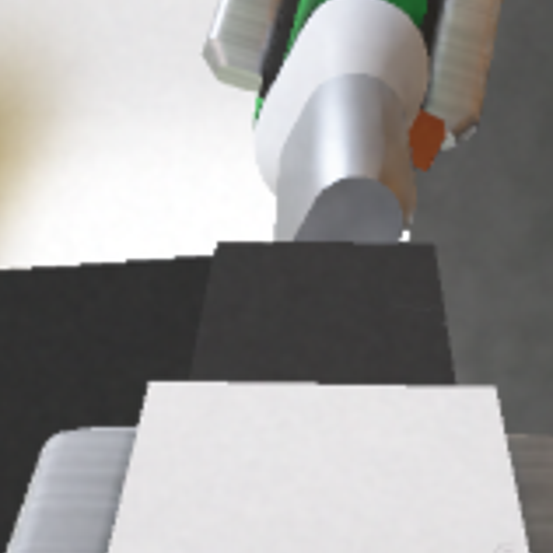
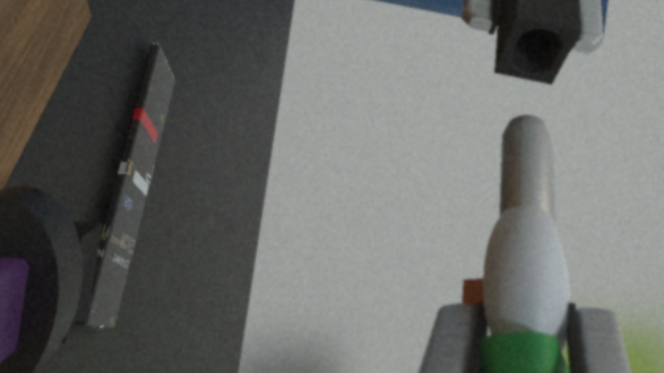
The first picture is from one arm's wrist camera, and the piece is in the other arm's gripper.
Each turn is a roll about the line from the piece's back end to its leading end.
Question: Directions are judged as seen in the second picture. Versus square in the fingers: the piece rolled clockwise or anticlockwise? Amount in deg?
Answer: Anticlockwise, 10.2°
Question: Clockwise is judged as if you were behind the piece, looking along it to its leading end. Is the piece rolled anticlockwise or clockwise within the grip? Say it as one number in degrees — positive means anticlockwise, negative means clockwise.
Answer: 10.2
